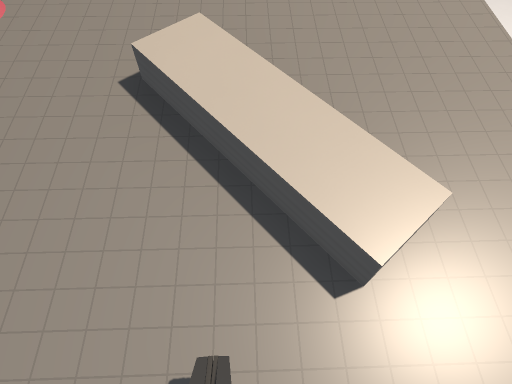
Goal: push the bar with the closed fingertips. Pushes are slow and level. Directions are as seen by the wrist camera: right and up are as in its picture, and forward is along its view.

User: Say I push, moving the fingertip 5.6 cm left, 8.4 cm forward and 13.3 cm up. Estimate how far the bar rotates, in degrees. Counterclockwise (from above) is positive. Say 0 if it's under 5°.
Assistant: 0

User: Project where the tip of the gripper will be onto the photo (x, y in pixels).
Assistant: (127, 32)

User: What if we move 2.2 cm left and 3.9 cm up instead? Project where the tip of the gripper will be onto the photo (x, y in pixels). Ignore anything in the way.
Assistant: (136, 223)
